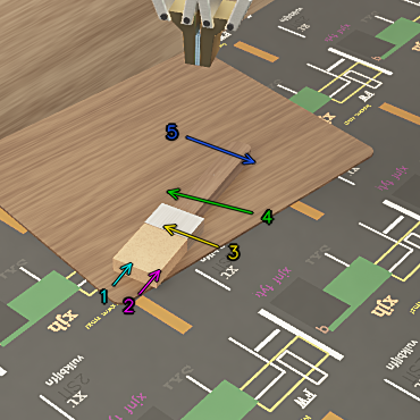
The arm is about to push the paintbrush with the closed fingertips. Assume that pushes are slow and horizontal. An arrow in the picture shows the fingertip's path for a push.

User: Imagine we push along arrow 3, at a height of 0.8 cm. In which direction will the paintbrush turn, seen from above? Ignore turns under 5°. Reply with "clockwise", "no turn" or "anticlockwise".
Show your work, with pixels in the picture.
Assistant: The push goes from (218, 246) to (165, 226).
In the picture, it goes mostly left.
The center of mass is at (184, 216).
The push's line passes below the center of mass.
Pushing left, below the center of mass, turns it clockwise.
Answer: clockwise
